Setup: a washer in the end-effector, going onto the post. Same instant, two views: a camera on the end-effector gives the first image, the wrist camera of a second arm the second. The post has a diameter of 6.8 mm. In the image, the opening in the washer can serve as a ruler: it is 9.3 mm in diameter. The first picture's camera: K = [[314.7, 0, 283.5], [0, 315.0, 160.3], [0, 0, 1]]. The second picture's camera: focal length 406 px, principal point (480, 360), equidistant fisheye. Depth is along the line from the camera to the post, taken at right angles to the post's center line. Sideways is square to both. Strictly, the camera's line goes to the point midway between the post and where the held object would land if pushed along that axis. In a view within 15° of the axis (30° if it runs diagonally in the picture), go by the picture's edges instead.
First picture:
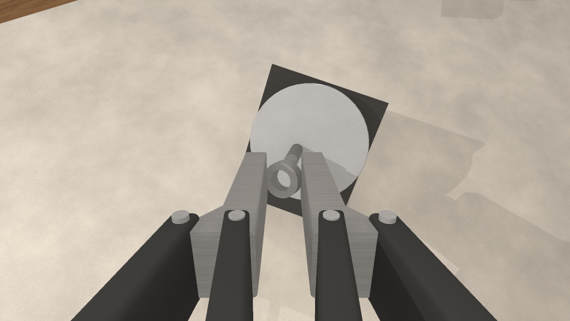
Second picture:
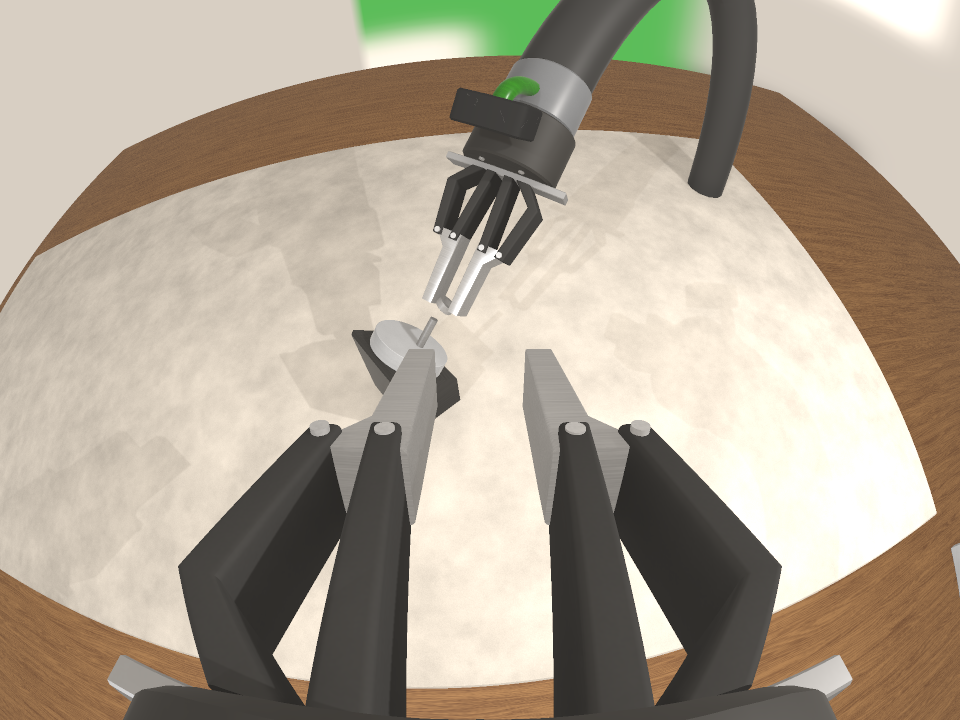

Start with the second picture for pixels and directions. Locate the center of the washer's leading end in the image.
(443, 307)
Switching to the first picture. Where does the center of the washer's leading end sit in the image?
(286, 177)
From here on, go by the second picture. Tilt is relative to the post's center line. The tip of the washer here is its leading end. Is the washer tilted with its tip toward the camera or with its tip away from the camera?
It's tilted 7° with its tip away from the camera.
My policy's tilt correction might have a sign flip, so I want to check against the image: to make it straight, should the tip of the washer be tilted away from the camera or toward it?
The tip should be tilted toward the camera.
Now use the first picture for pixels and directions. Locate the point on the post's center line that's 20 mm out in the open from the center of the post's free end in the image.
(284, 172)
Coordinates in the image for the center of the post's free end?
(290, 161)
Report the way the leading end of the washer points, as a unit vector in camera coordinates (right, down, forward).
[0.44, -0.21, 0.88]
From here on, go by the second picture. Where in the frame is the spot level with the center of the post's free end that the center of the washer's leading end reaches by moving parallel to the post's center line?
(437, 318)
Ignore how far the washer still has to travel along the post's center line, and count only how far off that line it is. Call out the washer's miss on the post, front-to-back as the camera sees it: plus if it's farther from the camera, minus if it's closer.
+4.3 mm
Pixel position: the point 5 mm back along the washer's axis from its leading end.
(447, 303)
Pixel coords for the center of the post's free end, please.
(434, 319)
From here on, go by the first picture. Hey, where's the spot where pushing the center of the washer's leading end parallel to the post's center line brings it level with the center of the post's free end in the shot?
(289, 170)
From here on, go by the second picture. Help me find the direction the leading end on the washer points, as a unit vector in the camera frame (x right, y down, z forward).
[-0.70, 0.58, 0.42]
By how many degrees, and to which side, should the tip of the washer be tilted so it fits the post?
16° to the right
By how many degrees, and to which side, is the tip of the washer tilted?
16° to the left
